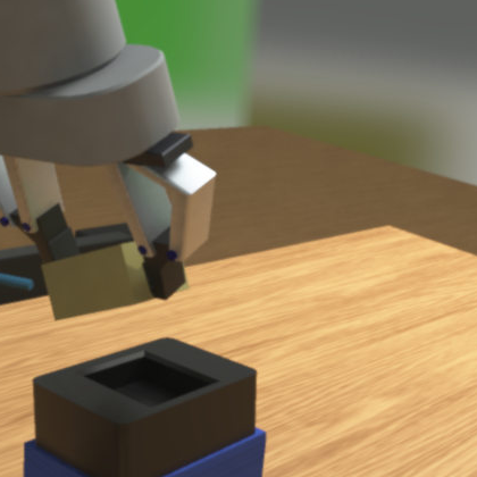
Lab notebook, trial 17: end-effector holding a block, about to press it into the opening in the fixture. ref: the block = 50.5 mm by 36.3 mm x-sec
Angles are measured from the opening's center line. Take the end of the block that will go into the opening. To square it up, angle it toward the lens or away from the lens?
Away from the lens
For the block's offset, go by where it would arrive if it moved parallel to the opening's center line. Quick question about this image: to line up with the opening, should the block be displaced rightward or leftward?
It should be displaced rightward.
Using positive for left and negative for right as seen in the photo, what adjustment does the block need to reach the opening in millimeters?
-10.7 mm
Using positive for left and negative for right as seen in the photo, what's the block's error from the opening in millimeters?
+10.7 mm
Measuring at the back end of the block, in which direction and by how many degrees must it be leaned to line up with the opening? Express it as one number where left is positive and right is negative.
-13°
